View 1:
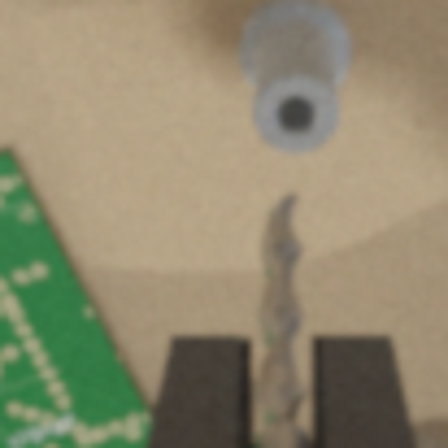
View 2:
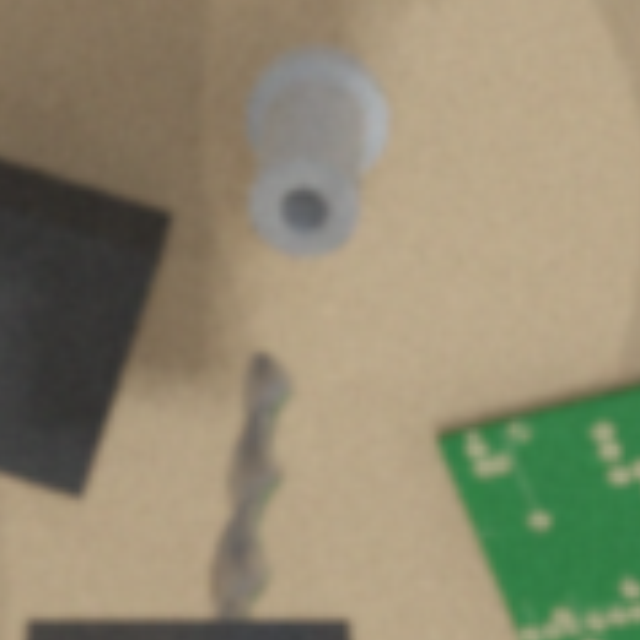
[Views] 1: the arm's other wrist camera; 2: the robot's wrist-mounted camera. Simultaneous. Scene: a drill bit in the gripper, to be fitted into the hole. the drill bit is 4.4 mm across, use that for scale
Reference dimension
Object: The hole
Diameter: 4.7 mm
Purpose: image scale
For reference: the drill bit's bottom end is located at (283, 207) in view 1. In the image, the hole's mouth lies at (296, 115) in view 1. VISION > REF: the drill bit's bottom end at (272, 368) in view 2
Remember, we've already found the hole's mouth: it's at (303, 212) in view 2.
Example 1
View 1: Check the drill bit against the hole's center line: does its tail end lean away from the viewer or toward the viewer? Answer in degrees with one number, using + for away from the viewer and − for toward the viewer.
0

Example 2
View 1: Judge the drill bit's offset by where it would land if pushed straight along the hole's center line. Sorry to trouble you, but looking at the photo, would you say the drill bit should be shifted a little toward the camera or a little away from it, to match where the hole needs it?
away
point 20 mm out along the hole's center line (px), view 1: (297, 202)
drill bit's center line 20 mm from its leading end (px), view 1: (283, 321)
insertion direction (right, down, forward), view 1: [0.00, -0.29, 0.96]
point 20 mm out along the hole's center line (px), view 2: (285, 337)
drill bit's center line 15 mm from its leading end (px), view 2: (254, 488)
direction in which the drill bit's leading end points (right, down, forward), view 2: [0.13, -0.41, 0.90]
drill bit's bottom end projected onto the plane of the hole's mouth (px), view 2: (294, 225)
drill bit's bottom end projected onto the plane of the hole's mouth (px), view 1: (283, 109)
